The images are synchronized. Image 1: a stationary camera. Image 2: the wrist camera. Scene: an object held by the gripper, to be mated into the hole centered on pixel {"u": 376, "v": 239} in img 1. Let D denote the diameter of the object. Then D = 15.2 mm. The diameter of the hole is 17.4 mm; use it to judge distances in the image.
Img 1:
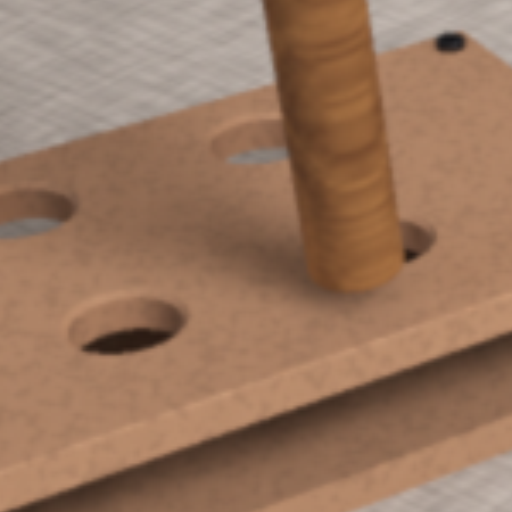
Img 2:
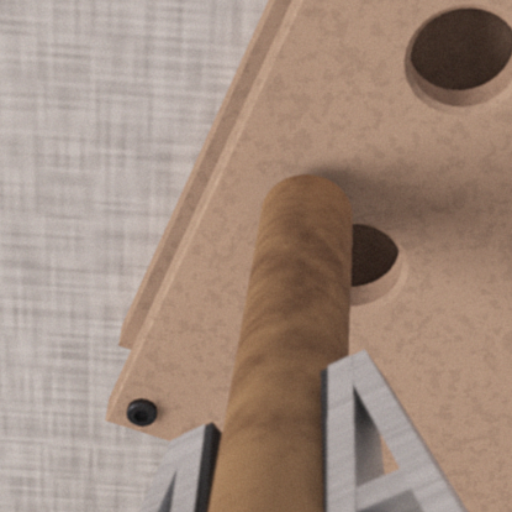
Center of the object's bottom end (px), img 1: (356, 262)
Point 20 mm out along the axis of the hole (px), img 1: (367, 132)
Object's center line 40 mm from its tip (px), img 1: (323, 55)
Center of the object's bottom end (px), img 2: (306, 216)
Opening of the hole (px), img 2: (352, 269)
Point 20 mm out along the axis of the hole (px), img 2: (356, 340)
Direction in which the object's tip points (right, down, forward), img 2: [0.06, -0.40, 0.91]
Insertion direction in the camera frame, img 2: [0.00, -0.51, 0.86]
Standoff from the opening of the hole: 5 mm
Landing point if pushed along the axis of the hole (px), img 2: (306, 199)
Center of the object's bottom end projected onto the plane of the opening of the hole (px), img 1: (358, 290)

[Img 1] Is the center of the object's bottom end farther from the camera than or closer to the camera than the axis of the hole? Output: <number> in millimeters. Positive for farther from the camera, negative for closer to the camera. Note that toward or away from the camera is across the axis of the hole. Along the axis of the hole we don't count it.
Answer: -16

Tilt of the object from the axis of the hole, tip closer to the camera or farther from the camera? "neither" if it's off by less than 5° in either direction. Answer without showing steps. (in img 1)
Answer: Farther

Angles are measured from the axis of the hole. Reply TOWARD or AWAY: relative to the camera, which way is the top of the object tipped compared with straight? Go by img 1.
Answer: TOWARD
